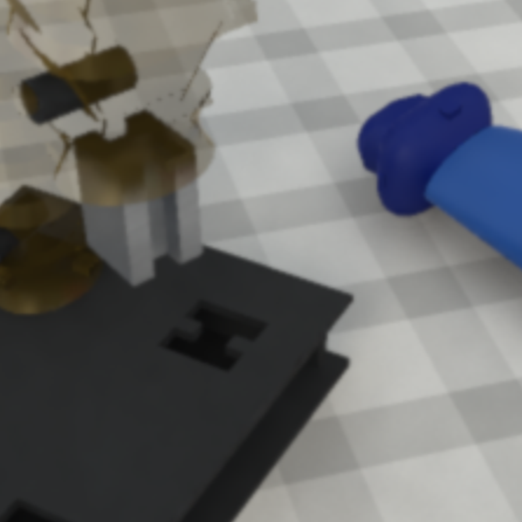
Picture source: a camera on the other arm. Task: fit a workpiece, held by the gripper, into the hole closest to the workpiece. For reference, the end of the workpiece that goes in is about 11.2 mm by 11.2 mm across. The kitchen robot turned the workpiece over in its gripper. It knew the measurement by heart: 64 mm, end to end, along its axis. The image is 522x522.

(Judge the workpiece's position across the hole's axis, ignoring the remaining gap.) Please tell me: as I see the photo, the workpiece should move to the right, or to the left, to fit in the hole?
To the right
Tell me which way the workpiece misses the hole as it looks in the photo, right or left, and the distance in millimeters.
Left, 9.0 millimeters
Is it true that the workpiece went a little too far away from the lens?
No
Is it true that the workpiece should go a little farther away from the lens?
Yes
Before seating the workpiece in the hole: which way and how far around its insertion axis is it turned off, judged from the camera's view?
clockwise 23.1°
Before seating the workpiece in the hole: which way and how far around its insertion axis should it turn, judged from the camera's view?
counterclockwise 23.1°
